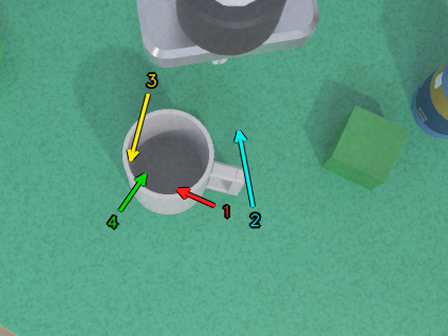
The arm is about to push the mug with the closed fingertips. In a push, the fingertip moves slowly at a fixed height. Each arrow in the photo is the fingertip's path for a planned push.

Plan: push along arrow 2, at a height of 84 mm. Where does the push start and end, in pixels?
From (252, 205) to (239, 132)

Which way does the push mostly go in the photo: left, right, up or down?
up

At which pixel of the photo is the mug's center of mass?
(175, 168)

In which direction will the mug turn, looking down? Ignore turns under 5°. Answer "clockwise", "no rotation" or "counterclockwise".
counterclockwise
